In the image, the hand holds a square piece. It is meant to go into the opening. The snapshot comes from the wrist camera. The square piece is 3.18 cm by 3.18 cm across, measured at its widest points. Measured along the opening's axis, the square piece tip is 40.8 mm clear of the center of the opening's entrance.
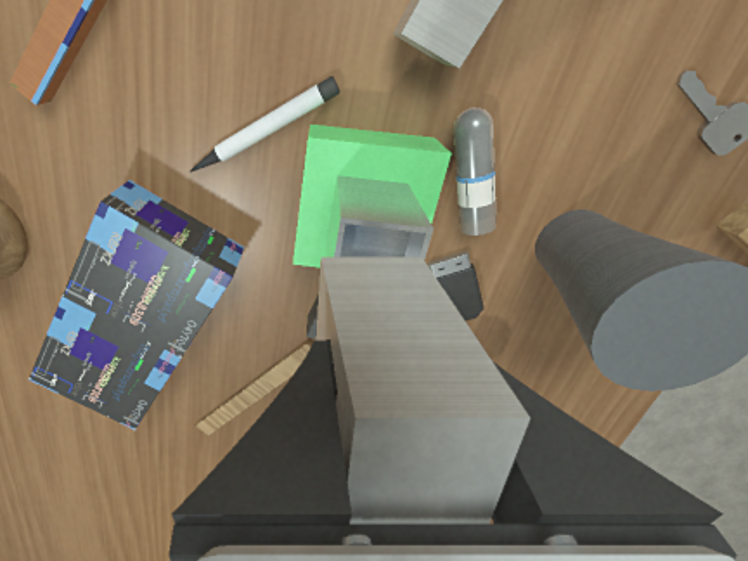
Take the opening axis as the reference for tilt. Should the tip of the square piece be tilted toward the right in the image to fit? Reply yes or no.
yes
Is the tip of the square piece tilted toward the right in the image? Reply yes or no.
no
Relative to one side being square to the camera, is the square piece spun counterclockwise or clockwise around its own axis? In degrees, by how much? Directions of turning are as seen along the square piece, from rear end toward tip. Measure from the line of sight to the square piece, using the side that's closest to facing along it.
Clockwise, 22 degrees
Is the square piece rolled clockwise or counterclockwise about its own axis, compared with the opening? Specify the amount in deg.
Counterclockwise, 5 degrees
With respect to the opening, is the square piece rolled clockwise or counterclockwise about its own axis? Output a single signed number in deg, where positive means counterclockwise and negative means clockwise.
5
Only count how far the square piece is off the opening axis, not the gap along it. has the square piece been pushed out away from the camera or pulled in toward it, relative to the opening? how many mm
pulled in toward the camera, 8 mm
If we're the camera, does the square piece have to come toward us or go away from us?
away from us
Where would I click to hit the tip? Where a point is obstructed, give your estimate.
(366,300)
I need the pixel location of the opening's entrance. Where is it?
(377,264)
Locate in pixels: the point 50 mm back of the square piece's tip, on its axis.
(404,408)
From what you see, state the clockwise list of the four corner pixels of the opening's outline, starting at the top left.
(345,223), (426,233), (407,301), (333,292)
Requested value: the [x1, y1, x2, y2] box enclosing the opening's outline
[333, 223, 426, 301]
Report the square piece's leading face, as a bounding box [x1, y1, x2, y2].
[316, 257, 421, 339]
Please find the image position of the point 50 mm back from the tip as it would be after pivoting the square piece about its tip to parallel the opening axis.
(383,408)
